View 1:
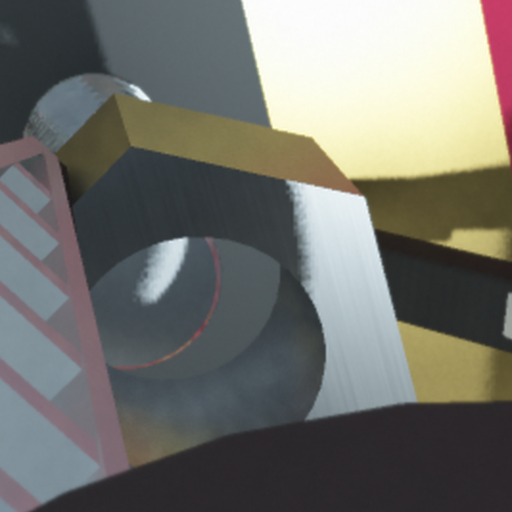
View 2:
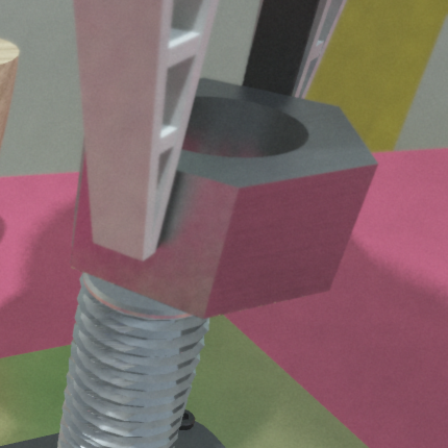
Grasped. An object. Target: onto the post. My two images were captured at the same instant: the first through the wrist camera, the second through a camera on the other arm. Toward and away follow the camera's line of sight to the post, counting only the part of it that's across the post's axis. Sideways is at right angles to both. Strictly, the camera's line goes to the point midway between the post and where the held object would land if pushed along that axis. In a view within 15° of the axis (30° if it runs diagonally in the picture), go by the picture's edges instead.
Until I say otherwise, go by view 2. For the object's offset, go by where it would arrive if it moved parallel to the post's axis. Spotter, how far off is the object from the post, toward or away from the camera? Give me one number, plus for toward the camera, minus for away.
+2.2 mm
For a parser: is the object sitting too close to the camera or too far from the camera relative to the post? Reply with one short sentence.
It is too close to the camera.
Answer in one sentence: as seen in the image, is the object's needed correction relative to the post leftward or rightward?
Its needed correction is leftward.
